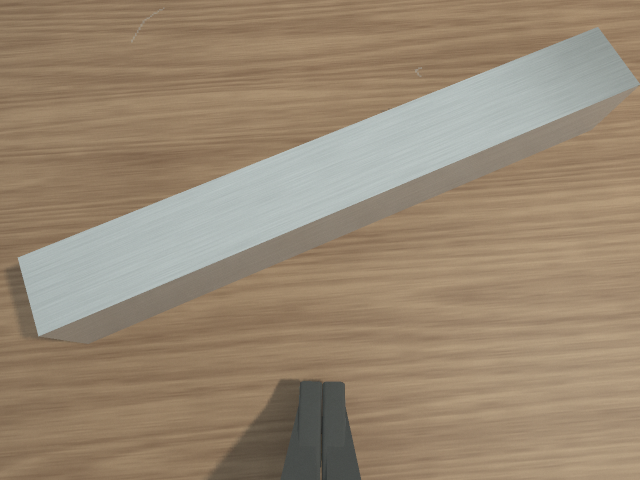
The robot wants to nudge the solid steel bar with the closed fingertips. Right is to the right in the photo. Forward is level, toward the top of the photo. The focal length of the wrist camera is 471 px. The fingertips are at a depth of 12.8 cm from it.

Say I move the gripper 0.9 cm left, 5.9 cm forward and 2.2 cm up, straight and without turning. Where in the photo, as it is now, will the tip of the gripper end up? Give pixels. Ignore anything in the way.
(288, 157)

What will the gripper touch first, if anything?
The solid steel bar

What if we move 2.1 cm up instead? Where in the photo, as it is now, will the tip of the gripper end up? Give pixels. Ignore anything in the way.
(322, 395)

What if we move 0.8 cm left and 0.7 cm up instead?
(291, 393)

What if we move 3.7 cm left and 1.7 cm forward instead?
(190, 328)
